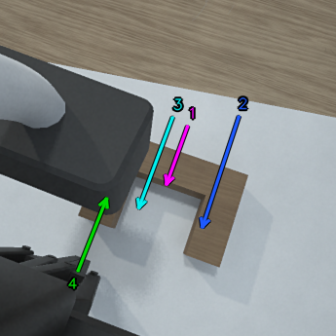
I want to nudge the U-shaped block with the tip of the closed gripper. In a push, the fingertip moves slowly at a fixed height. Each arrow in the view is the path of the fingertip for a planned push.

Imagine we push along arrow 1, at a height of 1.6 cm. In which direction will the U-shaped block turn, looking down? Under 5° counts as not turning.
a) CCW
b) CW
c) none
c
